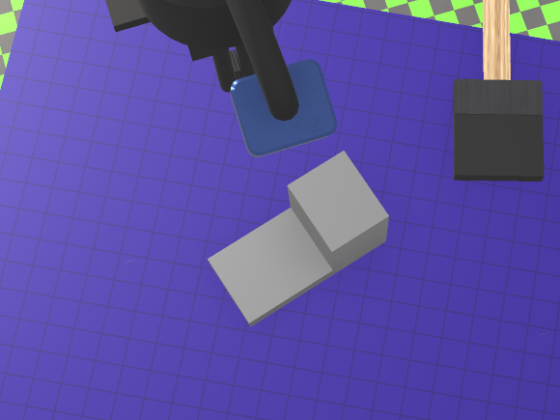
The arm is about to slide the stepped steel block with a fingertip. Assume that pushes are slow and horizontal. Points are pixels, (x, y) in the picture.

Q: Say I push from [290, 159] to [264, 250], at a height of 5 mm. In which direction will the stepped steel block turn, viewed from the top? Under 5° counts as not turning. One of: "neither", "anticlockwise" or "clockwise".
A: anticlockwise
